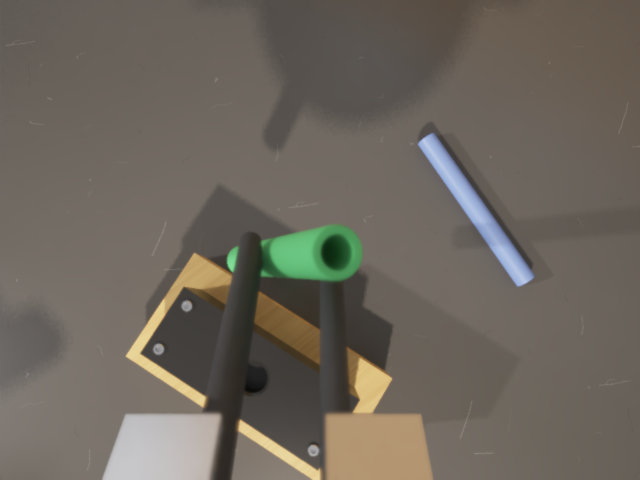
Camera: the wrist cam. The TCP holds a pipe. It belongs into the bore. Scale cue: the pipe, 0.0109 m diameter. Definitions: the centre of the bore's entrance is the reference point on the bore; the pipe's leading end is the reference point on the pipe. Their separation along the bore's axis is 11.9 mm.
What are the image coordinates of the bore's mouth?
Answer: (252, 378)
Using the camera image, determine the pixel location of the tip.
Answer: (242, 260)
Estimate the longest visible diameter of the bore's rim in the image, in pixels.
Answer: 30 px
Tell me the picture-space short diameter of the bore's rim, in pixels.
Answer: 29 px
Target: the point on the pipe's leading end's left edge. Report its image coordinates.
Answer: (227, 260)
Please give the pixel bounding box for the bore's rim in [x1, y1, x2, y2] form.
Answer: [237, 363, 267, 393]
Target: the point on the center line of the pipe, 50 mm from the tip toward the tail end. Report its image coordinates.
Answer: (277, 257)
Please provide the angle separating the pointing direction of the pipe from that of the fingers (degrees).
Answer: 43.7 degrees
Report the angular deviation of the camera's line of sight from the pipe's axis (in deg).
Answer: 11.1 degrees
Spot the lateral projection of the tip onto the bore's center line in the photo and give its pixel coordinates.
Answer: (248, 383)
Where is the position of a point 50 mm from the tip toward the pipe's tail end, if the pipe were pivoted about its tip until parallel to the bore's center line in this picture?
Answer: (213, 243)
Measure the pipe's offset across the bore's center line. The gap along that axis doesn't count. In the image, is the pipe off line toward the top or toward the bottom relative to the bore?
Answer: Toward the top
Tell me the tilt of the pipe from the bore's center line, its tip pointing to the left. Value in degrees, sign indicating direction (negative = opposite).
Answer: 19.9
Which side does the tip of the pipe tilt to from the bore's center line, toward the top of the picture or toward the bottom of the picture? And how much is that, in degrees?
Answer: up, 4.1 degrees
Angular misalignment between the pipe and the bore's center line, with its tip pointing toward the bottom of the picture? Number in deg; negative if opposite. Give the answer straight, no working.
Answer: -4.1
